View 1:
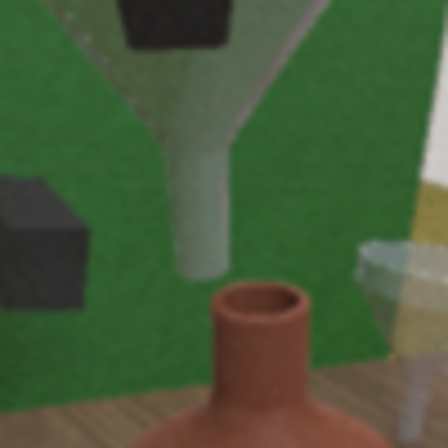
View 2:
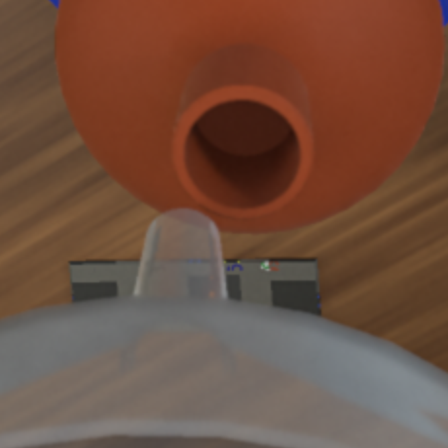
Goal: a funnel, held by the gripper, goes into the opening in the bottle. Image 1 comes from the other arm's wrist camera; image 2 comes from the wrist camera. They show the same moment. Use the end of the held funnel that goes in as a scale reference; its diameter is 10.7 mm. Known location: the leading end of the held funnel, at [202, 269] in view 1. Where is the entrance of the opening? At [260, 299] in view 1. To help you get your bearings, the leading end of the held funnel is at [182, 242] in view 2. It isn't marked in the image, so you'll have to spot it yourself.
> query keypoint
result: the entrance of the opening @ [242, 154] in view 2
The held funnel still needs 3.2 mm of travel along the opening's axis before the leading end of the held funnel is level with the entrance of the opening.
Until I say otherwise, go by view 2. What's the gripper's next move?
Tilt the funnel's tail end 4° left, pivoting on its tip. Shift the funnel 6 mm right and 10 mm toward the camera. Then guide it straight in.
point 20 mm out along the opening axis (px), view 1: [260, 186]
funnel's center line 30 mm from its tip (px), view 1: [194, 102]
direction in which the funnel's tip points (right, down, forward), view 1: [0.00, 0.86, 0.51]
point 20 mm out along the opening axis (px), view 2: [237, 236]
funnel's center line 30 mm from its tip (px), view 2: [176, 415]
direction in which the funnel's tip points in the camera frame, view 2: [-0.01, -0.25, 0.97]
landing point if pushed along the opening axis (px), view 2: [184, 229]
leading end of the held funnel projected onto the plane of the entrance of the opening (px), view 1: [203, 285]
